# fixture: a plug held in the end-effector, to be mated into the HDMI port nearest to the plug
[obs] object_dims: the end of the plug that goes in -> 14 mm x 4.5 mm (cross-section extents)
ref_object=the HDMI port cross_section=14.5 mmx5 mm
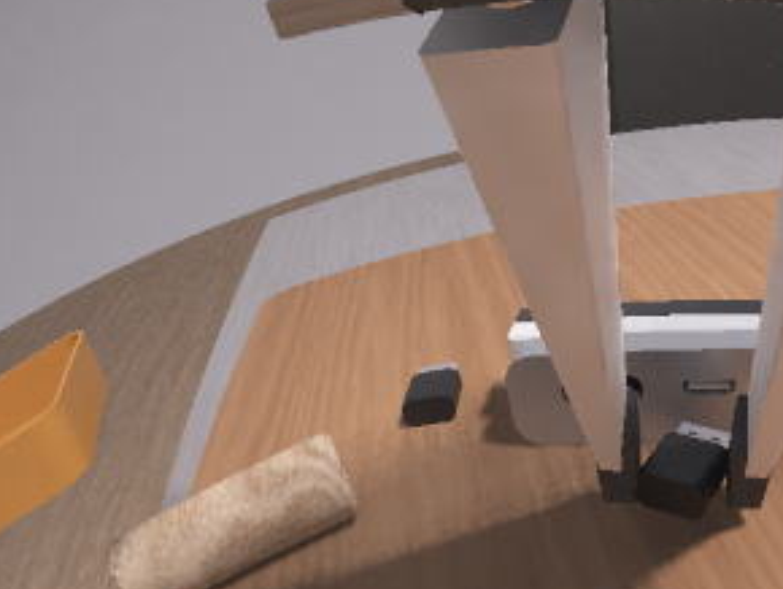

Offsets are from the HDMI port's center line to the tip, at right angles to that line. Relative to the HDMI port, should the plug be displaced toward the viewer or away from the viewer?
Toward the viewer

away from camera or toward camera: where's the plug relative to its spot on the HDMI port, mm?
away from camera, 3 mm

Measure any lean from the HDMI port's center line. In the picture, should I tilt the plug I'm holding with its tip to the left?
Yes
